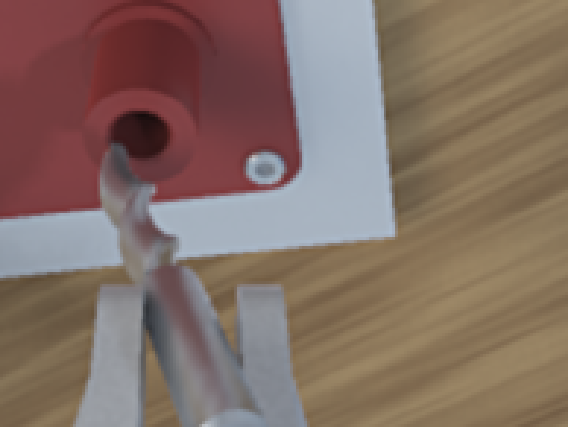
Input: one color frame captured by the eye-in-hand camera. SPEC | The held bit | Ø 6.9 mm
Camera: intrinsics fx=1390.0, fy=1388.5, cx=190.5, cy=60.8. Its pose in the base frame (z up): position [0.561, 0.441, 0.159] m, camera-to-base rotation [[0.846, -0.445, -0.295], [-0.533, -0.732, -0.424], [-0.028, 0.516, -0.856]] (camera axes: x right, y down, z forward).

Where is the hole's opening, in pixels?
(140, 137)

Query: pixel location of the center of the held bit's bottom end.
(117, 168)

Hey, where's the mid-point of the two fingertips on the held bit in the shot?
(191, 311)

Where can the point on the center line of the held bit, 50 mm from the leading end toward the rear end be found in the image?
(190, 343)

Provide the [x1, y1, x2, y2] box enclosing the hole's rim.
[110, 113, 169, 162]

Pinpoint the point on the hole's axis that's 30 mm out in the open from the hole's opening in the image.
(124, 289)

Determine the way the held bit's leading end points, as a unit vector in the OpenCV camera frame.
[-0.19, -0.26, 0.95]

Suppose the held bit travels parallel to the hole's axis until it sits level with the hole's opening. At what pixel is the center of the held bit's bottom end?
(118, 157)

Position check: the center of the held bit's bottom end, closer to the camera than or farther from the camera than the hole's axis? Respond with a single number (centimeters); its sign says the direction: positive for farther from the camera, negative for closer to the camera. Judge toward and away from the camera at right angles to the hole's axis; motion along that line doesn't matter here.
+0.35

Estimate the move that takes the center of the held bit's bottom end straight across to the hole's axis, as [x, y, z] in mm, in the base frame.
[4.2, 1.2, 0.0]

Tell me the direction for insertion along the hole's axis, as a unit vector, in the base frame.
[0.00, 0.00, -1.00]

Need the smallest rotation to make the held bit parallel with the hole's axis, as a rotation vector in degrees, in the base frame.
[6, -19, 0]

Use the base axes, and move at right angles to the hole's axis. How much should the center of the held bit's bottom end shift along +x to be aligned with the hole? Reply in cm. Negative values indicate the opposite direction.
+0.42

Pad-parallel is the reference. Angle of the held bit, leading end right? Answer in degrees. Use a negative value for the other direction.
-10.9

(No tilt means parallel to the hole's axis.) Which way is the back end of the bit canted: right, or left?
It's canted right.

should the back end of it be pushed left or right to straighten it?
left

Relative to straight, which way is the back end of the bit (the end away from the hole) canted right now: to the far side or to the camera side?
Camera side

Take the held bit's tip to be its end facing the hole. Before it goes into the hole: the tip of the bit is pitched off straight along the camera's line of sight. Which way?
Away from the lens

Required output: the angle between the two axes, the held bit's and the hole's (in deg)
19.9°
